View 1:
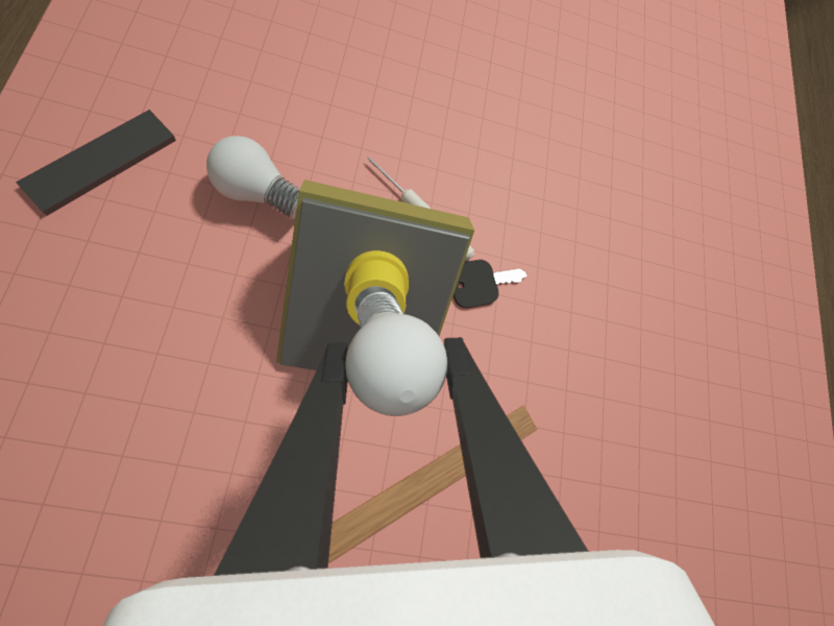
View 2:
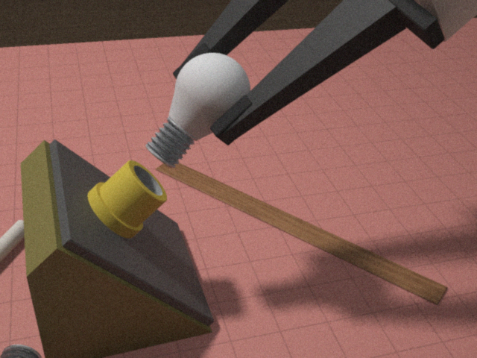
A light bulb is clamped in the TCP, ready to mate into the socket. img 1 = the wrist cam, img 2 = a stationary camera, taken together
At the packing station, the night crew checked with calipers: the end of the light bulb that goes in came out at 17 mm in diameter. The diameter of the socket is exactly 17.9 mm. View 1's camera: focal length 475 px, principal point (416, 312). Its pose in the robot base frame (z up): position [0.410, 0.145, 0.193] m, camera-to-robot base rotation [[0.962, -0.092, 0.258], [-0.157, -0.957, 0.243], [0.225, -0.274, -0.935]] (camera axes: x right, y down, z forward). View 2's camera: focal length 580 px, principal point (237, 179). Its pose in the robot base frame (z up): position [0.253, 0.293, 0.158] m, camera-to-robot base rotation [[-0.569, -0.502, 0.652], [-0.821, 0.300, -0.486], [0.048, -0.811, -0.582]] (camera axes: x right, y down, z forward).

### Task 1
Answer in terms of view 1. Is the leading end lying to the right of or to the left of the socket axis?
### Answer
Right
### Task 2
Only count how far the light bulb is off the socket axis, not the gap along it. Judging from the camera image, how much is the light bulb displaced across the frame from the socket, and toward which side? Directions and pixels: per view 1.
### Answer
0.8 mm toward the right
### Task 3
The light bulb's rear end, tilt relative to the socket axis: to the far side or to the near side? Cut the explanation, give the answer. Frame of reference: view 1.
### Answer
Near side
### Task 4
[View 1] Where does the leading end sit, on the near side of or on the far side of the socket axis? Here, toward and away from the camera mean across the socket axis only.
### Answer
Near side
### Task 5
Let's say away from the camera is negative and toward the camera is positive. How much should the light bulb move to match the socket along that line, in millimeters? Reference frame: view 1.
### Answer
-4.8 mm
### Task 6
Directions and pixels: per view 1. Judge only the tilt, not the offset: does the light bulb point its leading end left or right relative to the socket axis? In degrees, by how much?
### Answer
10° left
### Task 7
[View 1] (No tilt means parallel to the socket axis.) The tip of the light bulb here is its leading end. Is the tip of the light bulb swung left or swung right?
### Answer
It's swung left.
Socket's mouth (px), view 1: (376, 305)
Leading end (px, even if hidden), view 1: (378, 310)
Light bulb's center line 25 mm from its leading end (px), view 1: (389, 344)
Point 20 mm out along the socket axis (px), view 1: (375, 331)
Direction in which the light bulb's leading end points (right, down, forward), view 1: [-0.23, -0.48, 0.84]
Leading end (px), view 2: (159, 157)
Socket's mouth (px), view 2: (148, 180)
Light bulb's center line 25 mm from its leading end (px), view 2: (195, 113)
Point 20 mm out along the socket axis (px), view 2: (180, 150)
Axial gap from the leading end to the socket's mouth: 12.0 mm
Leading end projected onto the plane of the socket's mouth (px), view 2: (140, 175)
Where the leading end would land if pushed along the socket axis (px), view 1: (378, 295)
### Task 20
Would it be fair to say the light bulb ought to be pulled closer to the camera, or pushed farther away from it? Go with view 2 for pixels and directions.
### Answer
pushed
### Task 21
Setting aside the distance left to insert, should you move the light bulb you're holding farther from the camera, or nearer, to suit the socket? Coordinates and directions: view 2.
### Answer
Farther
